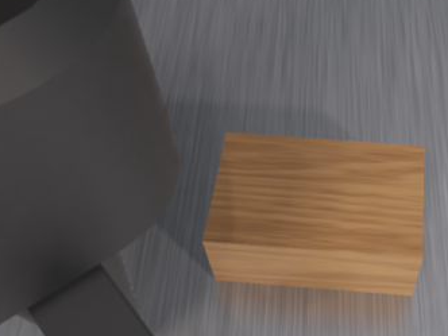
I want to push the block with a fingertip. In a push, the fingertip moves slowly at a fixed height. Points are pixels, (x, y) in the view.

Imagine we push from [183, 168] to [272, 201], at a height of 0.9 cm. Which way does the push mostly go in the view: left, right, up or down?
right

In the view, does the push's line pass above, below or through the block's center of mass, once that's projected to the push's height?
Through it

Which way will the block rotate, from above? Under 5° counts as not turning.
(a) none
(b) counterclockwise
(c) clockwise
a
